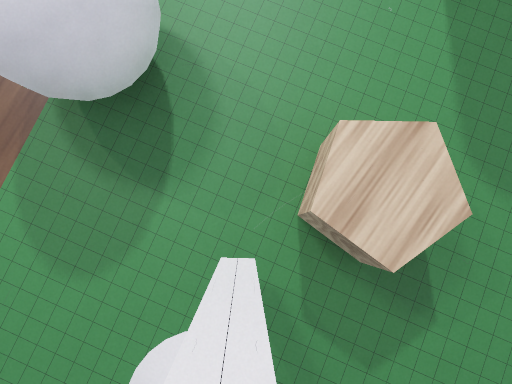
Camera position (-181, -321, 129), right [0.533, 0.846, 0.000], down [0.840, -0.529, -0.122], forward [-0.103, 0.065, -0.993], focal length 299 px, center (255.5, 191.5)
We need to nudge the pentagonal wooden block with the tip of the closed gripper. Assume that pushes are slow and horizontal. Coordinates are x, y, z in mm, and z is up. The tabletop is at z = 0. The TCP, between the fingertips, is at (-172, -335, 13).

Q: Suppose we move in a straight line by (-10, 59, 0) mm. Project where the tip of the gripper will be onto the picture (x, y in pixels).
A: (350, 164)

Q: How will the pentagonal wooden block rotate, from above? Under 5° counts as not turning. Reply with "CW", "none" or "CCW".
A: CW
